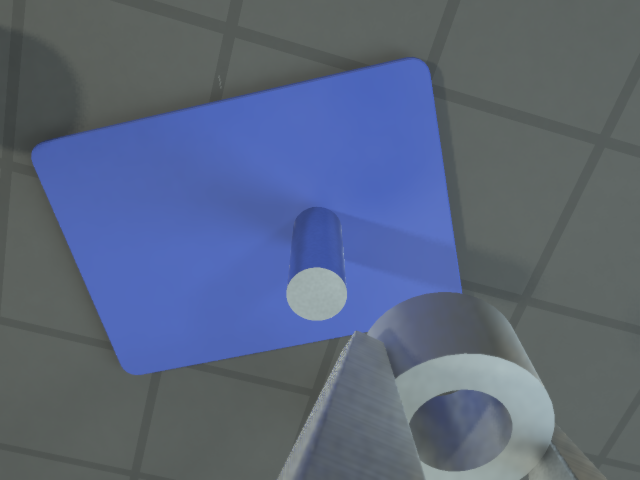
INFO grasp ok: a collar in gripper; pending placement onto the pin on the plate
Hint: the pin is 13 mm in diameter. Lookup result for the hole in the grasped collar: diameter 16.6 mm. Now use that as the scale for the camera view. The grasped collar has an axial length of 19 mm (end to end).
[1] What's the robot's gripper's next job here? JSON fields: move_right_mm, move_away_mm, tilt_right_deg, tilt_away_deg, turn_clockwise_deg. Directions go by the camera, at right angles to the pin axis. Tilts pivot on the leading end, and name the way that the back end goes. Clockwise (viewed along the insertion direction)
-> {"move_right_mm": -21.9, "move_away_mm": -6.9, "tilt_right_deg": 0, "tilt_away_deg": 0, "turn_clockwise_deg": 0}
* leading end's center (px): (438, 360)
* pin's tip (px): (316, 294)
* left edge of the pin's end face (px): (286, 299)
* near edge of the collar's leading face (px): (431, 292)
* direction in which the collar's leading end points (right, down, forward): [0.00, -0.41, 0.91]
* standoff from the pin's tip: 19.2 mm
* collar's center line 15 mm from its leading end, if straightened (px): (454, 414)
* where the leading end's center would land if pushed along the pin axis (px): (422, 307)
